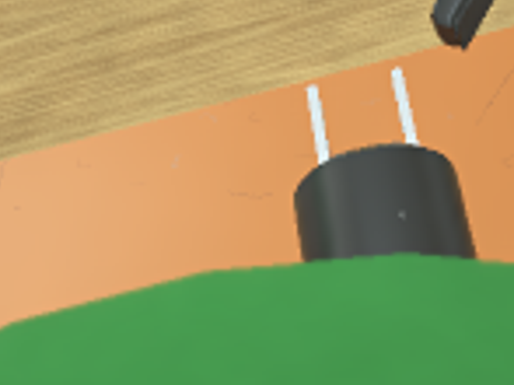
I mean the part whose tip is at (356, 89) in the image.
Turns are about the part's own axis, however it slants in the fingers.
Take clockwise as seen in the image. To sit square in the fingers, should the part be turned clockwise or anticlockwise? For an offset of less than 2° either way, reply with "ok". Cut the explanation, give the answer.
clockwise

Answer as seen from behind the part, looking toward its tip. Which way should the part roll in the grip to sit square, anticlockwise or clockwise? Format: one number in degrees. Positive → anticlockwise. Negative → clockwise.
-6.2

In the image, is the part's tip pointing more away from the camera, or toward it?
away
